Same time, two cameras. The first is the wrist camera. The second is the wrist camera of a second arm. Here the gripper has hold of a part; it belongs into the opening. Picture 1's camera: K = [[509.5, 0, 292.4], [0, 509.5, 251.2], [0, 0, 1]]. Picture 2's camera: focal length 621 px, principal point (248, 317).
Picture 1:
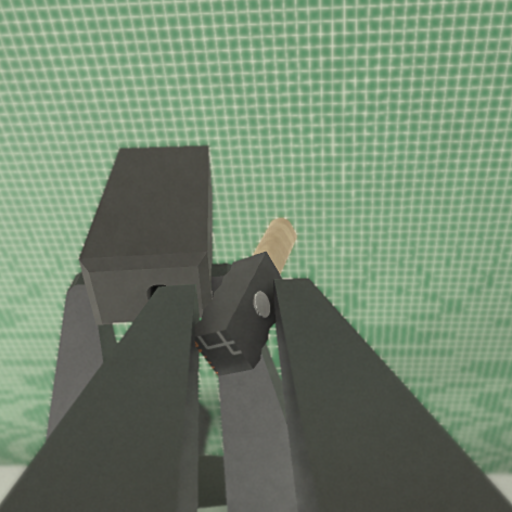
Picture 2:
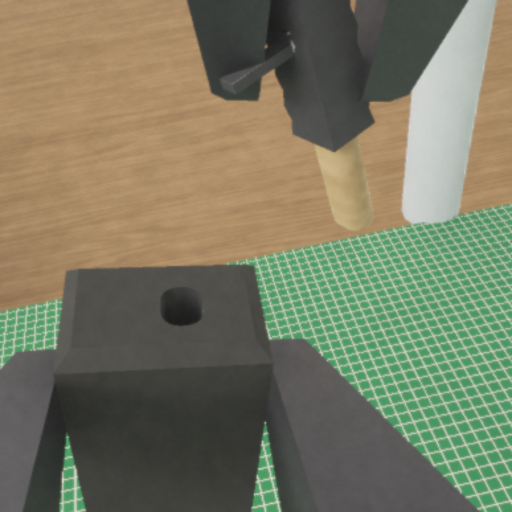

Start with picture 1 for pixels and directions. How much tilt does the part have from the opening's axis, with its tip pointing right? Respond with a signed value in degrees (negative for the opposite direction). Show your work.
Tip at (283, 230)
30 mm back along its center line: (239, 319)
If it were straight, that would be at (303, 323)
The difference has a component of 63.2 px left
At about 5.75 px/mm, that's 63.2 / 5.75 = 11.0 mm
Its tail end leans asin(11.0 / 30) = 22° that way, so its tip points right
So: 22

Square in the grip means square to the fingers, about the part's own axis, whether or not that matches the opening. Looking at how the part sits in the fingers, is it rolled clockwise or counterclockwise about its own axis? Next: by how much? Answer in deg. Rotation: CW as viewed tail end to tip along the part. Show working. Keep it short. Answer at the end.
Across its tip, its midline runs from (276, 217) to (291, 243)
Square in the fingers, that would run from (284, 216) to (283, 243)
So it's rolled about 29° counterclockwise
So: counterclockwise, 29°

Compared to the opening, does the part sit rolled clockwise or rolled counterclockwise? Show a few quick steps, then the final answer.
Across its tip, its midline runs from (276, 217) to (291, 243)
Matched to the opening, that would run from (284, 216) to (283, 243)
So it's rolled about 29° counterclockwise
So: counterclockwise

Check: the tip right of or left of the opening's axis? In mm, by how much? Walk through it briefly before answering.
Tip at (283, 230), opening at (160, 297)
Gap along the axis ≈ 1.2 mm
Pushed straight in, it lands at (283, 227)
Its miss has a component of 124.1 px right
Scale that way ≈ 4.41 px/mm
Offset = 124.1 / 4.41 = 28.1 mm
So: right, 28.1 mm

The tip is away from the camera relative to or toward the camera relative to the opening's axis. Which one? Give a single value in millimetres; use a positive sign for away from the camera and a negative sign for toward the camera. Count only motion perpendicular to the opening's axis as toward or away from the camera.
-19.1
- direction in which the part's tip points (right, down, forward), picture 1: [0.25, -0.55, 0.80]
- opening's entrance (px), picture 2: (181, 305)
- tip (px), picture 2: (354, 218)
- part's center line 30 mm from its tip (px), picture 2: (312, 43)
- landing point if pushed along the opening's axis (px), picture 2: (352, 224)
